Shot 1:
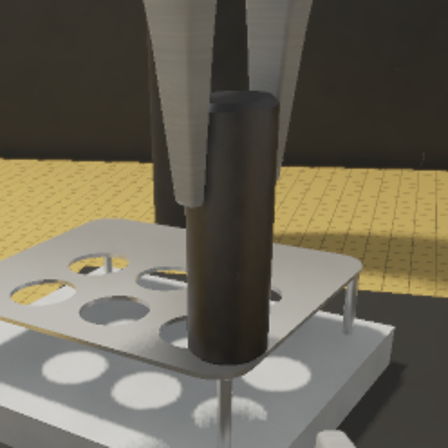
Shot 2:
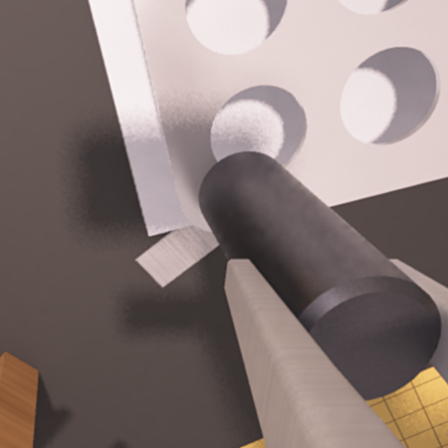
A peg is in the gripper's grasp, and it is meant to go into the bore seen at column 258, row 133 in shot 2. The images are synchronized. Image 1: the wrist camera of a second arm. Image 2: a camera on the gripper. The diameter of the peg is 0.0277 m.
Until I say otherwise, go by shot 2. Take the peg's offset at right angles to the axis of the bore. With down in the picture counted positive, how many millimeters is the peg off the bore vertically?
19 mm

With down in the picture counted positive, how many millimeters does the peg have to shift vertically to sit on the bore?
-19 mm

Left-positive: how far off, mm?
3 mm
